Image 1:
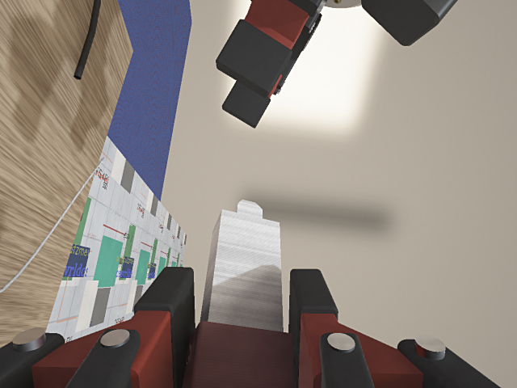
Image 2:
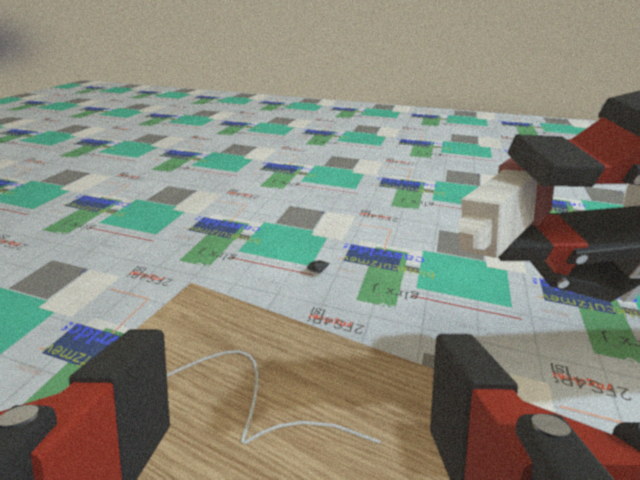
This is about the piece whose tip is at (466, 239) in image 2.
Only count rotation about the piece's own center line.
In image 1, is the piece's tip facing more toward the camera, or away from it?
Away
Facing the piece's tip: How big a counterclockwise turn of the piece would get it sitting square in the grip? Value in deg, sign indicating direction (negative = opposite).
-20
